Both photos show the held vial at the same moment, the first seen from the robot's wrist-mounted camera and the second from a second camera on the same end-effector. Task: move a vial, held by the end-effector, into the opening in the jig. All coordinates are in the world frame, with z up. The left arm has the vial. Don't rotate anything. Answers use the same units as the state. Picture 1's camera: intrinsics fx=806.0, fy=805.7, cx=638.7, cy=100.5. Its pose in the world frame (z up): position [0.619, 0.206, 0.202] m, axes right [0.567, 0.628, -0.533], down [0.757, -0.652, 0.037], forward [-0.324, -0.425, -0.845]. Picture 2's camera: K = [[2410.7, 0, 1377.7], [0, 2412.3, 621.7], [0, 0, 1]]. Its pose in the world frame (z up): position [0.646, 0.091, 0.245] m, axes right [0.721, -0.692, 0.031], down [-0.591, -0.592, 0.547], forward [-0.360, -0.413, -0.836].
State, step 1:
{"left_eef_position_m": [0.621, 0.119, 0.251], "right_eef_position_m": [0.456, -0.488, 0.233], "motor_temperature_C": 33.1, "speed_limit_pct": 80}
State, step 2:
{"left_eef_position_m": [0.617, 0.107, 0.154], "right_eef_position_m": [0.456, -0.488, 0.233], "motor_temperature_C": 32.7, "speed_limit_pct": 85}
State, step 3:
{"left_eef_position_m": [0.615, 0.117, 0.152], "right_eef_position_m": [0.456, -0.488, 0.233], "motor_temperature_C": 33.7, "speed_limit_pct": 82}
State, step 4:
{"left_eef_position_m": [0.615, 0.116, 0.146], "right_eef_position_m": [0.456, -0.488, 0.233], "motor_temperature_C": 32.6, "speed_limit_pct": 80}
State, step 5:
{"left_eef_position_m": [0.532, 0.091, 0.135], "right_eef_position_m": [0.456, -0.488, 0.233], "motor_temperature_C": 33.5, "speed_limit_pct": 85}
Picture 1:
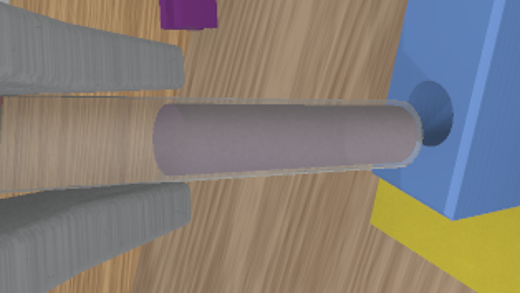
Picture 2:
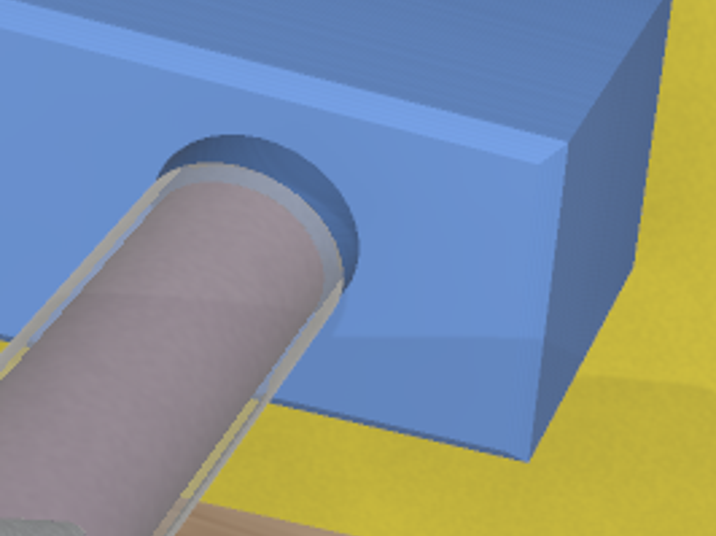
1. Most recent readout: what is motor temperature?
33.5 C
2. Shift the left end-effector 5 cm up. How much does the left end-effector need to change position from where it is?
[0.000, 0.000, 0.050]
